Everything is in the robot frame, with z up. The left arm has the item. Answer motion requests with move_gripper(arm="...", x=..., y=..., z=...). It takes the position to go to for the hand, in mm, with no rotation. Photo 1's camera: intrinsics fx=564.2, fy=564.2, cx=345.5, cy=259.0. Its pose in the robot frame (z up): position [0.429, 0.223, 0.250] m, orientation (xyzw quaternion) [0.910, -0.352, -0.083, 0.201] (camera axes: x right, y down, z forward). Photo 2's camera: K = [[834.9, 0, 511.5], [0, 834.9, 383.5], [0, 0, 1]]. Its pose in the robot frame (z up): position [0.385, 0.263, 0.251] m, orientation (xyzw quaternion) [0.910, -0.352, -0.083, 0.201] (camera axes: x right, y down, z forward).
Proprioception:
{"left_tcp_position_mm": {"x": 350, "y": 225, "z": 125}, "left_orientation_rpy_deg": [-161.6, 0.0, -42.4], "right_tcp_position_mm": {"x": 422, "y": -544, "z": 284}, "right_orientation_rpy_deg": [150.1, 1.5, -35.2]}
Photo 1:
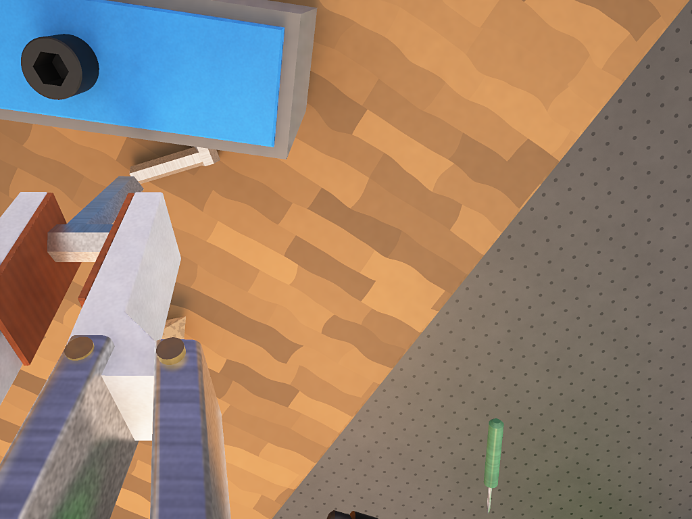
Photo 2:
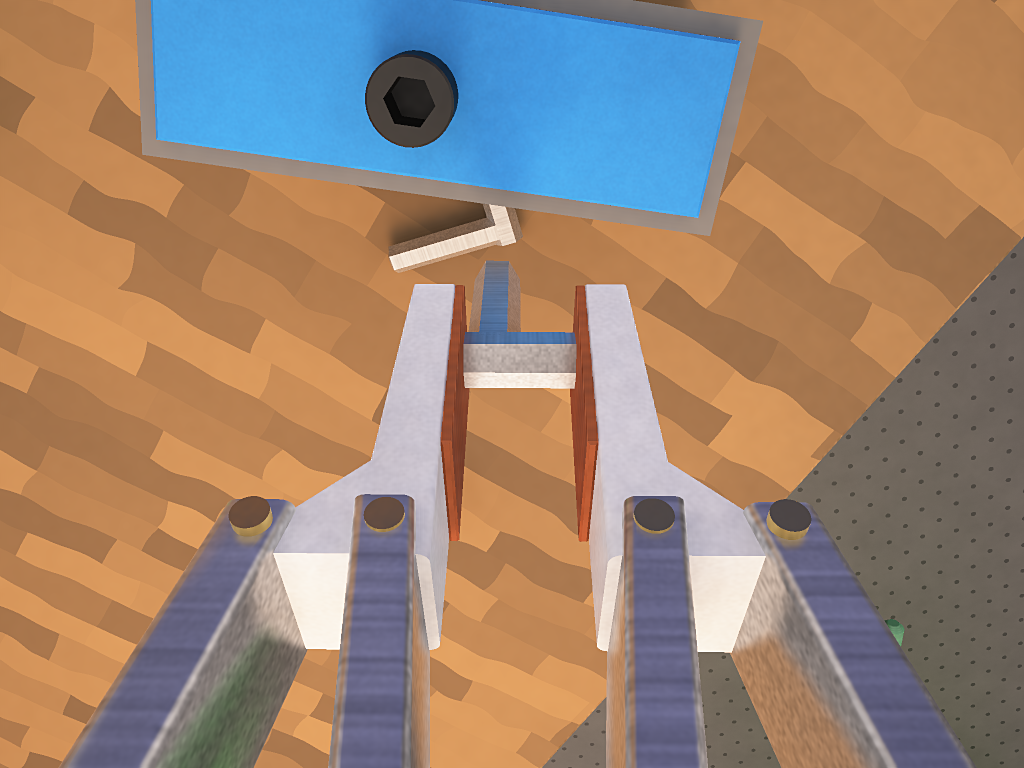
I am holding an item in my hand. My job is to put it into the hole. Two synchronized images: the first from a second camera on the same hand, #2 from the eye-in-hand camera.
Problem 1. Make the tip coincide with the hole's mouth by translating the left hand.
move_gripper(arm="left", x=360, y=260, z=125)
